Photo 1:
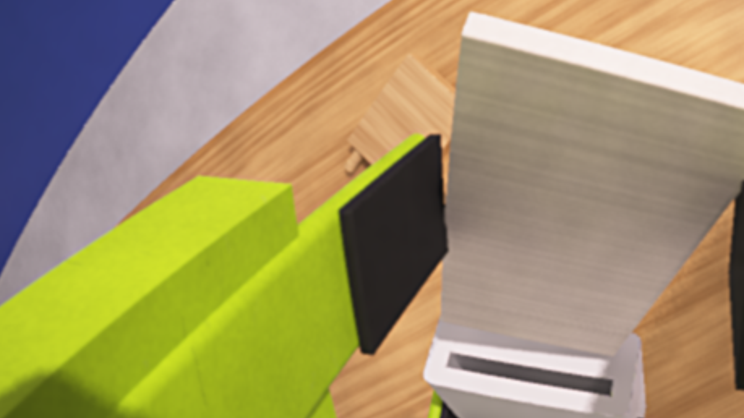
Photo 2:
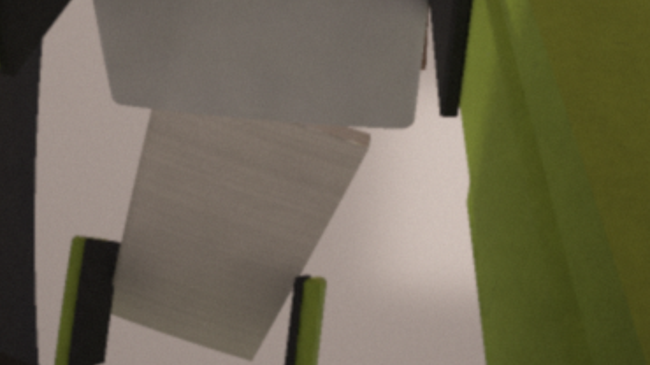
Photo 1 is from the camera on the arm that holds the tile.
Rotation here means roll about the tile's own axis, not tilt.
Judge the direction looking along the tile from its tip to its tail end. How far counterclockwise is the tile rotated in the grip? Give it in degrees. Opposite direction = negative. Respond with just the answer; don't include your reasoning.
0
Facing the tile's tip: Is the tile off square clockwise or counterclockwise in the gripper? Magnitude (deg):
0 degrees
